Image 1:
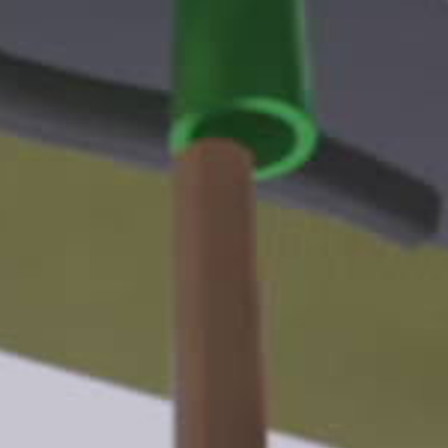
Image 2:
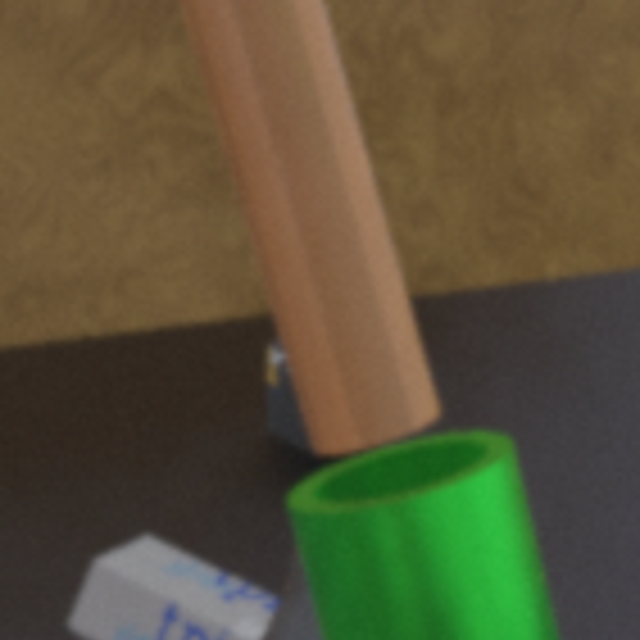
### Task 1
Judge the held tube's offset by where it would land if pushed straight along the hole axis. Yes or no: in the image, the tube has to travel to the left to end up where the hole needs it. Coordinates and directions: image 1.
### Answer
No
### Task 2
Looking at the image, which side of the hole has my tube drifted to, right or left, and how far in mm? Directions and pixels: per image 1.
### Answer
Left, 3.4 mm
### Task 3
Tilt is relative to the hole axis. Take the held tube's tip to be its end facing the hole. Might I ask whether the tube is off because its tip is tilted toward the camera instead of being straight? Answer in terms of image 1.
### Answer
No
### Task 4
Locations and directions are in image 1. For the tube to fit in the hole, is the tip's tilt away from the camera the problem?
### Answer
Yes
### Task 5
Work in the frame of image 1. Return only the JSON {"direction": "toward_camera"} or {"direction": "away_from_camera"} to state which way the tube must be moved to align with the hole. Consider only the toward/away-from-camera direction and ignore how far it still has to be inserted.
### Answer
{"direction": "away_from_camera"}
